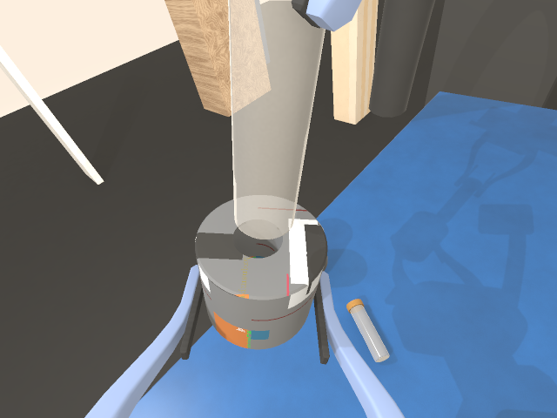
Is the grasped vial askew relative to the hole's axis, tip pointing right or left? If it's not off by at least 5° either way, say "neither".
neither
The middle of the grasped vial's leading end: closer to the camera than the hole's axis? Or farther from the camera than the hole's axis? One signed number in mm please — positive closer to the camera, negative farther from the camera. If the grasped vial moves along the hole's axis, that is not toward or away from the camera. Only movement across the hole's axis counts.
7
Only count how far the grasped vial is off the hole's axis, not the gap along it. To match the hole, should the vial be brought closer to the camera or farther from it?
Farther
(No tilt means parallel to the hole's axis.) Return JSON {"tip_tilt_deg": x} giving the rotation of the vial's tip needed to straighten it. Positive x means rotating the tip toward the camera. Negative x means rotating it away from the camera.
{"tip_tilt_deg": -2}
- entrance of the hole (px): (257, 237)
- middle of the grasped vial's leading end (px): (264, 219)
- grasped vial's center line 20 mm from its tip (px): (268, 156)
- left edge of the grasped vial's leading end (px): (237, 218)
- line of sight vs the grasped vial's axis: 45°
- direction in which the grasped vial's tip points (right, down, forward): [-0.08, 0.73, 0.68]
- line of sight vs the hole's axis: 39°
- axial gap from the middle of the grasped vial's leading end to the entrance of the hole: 17 mm
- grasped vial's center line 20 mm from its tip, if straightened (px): (268, 158)
